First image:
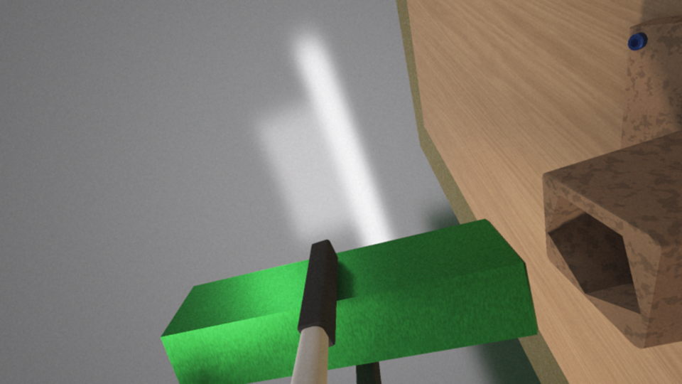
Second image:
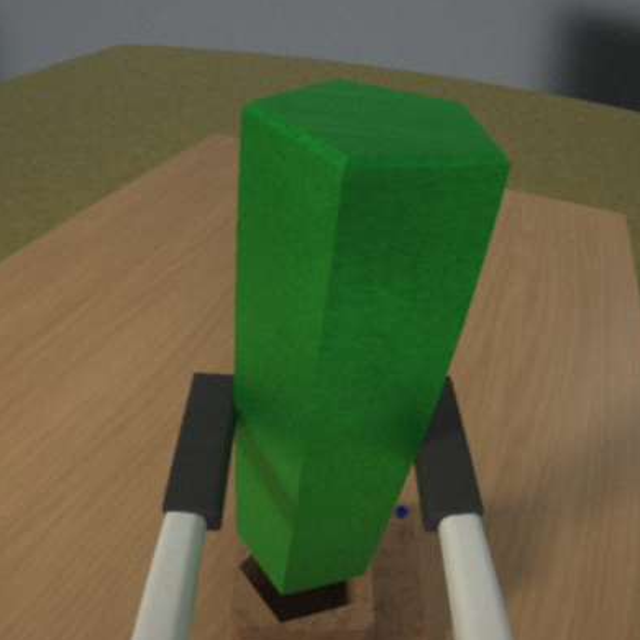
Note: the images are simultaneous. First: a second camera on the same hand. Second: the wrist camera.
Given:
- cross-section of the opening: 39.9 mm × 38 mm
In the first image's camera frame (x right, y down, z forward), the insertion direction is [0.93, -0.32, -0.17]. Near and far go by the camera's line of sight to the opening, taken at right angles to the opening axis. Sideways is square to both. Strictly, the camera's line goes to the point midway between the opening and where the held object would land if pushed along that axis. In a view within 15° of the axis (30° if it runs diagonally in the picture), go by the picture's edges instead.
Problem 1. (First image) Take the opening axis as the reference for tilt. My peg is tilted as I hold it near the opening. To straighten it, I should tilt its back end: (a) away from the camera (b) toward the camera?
a
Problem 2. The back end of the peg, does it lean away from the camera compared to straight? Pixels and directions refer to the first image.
No
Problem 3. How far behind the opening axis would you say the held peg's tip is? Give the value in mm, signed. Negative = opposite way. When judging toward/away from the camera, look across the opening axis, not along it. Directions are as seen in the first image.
-1.3
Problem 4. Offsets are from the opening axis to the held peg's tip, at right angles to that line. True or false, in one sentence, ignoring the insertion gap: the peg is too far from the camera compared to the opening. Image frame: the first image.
False, it is not too far from the camera.
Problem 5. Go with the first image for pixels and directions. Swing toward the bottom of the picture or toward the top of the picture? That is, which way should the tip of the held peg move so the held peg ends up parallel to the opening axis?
up
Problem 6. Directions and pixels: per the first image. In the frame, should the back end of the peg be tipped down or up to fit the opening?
down
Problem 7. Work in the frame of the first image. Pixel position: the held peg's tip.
(506,273)
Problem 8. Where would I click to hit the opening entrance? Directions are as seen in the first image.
(585,252)
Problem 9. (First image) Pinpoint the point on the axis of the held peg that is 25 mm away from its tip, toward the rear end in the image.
(435,287)
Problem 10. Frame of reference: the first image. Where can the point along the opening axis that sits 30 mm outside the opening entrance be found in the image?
(495,275)
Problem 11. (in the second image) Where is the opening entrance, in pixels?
(302,569)
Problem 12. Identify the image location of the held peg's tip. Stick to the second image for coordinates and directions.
(306,539)
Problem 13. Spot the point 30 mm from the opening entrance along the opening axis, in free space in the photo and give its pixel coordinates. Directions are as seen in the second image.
(302,530)
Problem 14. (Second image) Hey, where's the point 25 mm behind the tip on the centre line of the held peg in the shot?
(314,497)
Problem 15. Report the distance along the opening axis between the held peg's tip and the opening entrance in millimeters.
26.5 mm
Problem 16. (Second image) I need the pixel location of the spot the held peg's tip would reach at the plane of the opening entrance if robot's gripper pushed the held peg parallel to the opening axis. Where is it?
(305,572)
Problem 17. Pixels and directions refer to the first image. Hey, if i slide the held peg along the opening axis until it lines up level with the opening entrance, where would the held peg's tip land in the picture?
(588,252)
